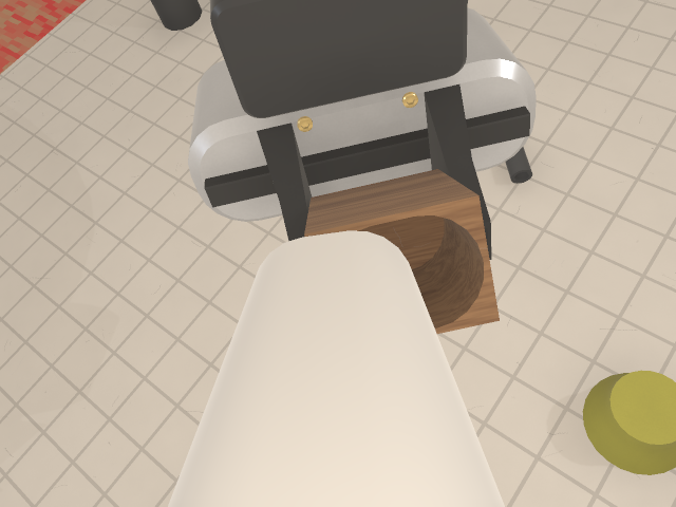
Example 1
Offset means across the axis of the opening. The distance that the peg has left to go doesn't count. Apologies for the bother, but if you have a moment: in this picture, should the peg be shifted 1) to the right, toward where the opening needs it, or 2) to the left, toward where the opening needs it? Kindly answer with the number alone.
1
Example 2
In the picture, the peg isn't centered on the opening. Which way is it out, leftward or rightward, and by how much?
Leftward, 16.1 mm
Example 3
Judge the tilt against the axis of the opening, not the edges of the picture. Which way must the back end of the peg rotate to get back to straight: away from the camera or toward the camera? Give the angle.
Toward the camera, 2°
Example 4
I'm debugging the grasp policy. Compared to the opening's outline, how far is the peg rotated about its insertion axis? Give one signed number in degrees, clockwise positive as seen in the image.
5°
